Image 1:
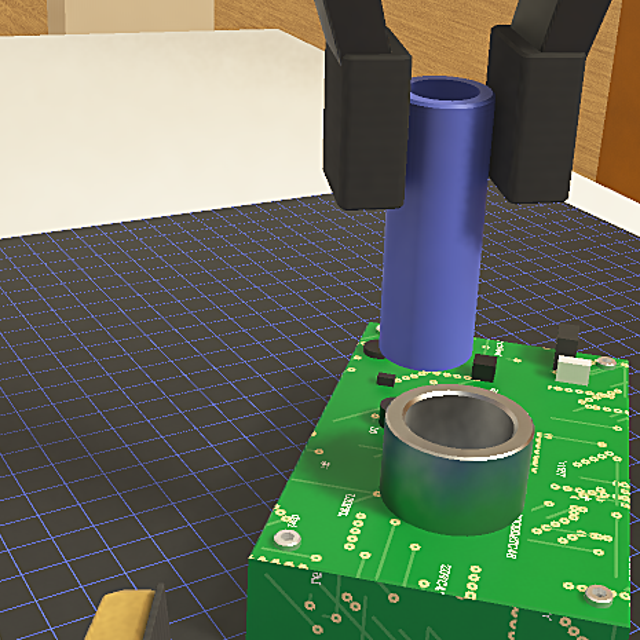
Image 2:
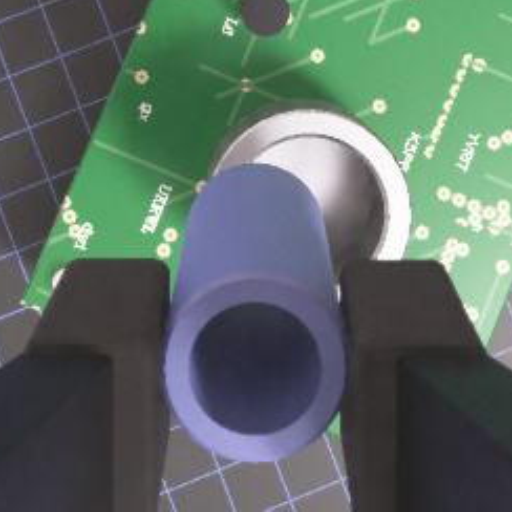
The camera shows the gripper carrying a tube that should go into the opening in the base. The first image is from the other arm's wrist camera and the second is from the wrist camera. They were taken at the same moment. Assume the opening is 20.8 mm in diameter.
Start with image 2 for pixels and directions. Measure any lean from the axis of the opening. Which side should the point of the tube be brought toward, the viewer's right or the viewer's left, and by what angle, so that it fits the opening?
The viewer's left, 2°
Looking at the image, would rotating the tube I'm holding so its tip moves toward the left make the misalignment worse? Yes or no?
No
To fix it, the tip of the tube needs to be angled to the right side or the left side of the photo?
It needs to be angled to the left side.
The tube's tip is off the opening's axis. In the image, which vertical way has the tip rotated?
Up
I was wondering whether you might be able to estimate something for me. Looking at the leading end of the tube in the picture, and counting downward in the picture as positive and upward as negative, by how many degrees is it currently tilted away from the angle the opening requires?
-3°
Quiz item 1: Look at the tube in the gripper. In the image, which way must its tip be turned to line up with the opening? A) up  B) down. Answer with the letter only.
B
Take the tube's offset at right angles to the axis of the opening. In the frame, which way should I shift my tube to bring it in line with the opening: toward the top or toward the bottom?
bottom
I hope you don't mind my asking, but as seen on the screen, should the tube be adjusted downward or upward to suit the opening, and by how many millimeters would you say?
Downward, 1 mm
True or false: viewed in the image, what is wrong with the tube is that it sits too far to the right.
False
